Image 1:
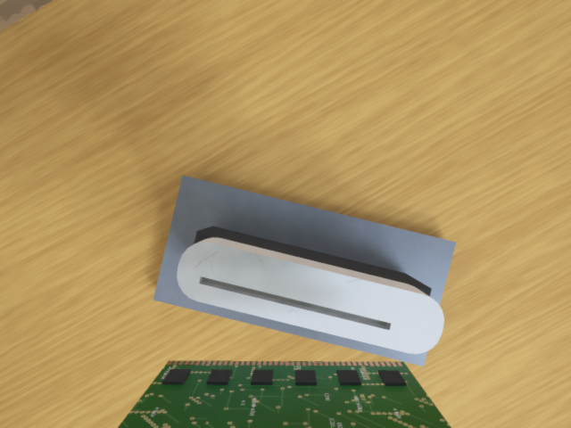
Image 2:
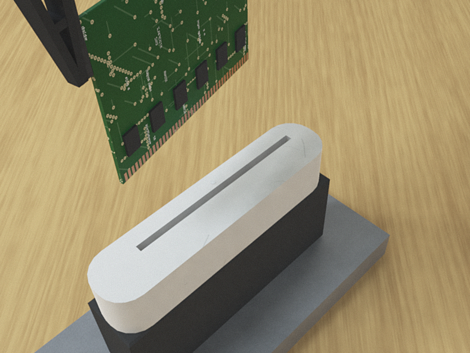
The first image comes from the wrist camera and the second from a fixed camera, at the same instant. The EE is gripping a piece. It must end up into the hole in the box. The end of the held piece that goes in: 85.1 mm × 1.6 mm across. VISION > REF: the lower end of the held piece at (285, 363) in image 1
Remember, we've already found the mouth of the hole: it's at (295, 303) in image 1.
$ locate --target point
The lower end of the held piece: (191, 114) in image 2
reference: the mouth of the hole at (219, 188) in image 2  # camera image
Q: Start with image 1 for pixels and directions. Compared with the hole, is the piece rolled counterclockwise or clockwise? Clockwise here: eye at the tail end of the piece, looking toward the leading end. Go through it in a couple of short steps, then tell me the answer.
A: Across its leading end, its midline runs from (174, 362) to (397, 363)
Matched to the hole, that would run from (177, 336) to (394, 389)
So it's rolled about 14° counterclockwise
=> counterclockwise
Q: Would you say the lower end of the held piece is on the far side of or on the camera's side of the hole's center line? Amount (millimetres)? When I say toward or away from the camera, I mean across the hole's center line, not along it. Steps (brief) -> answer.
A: Image 1: leading end at (285, 363), hole at (295, 303)
Image 2: leading end at (191, 114), hole at (219, 188)
Let g be the gap along the axis, d the offset away from image 1's camera, and s the offset to the right in image 1
s ≈ -4.4 mm
In image 1 it looks 20.9 mm out along the axis: 0.25 g + 0.97 d + 0.05 s = 20.9
In image 2 it looks 29.7 mm out along the axis: 0.67 g + 0.42 d - 0.61 s = 29.7
Solving: g = 31.8 mm, d = 13.6 mm
=> far side, 13.6 mm
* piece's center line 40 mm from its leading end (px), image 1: (284, 424)
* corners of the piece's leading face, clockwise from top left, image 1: (174, 360), (397, 361), (397, 365), (174, 364)
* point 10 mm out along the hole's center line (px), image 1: (295, 309)
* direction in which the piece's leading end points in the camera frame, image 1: [0.01, -0.03, 1.00]
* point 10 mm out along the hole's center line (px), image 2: (218, 171)
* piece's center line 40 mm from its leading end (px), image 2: (180, 24)
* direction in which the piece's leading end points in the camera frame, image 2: [0.03, 0.68, 0.73]
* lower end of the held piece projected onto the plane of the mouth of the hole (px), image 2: (198, 170)
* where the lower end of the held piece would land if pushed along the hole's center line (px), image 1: (286, 334)
